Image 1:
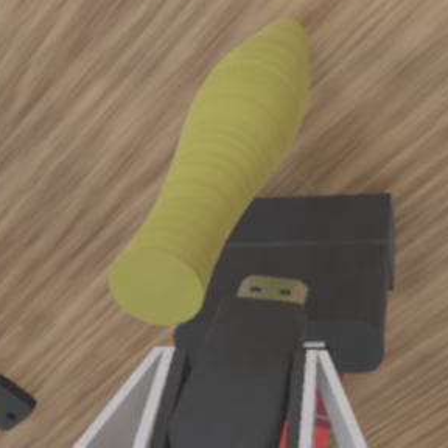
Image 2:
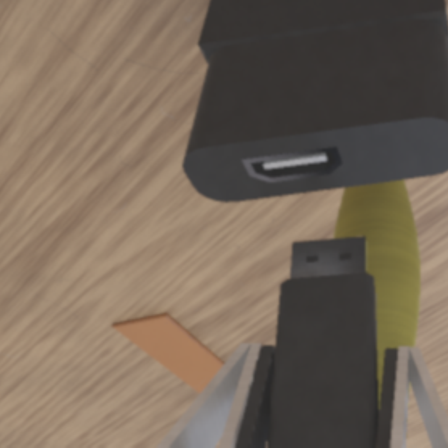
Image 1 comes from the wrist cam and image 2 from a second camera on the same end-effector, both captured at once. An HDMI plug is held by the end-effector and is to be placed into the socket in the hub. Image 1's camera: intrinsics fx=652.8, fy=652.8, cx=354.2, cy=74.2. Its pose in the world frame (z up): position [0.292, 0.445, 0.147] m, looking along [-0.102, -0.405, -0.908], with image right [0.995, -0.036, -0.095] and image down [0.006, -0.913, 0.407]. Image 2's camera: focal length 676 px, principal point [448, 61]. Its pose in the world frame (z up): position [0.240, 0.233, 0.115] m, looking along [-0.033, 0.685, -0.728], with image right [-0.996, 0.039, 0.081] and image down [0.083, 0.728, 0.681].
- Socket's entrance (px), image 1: [299, 347]
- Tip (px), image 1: [275, 285]
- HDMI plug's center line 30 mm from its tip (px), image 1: [235, 405]
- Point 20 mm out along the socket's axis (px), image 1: [282, 426]
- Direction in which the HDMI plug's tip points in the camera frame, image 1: [0.12, -0.38, 0.92]
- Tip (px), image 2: [330, 244]
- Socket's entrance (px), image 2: [294, 165]
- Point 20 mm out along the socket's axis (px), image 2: [284, 267]
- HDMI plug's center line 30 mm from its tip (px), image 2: [326, 406]
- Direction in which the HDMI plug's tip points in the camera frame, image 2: [-0.10, -0.70, 0.71]
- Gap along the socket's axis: 3.2 mm
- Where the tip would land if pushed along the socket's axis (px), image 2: [331, 229]
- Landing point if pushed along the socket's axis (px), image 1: [278, 275]

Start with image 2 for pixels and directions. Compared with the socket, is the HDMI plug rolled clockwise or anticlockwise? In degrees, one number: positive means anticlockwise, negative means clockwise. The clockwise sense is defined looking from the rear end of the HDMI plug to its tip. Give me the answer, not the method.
-8

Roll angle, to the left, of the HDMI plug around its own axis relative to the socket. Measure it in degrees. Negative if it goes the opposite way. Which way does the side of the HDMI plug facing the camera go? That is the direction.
-8

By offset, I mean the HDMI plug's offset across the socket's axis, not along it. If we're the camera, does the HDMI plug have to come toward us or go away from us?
toward us

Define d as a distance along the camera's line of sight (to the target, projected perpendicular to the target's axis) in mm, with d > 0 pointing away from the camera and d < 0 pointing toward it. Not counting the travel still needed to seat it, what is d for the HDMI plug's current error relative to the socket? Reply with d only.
19.7

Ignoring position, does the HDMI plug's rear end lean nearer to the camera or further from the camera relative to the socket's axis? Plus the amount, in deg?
Further, 1°

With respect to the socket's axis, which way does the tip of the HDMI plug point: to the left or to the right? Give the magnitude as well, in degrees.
Left, 1°

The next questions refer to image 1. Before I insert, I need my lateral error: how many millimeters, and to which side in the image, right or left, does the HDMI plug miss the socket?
8.5 mm, left

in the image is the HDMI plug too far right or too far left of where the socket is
too far left
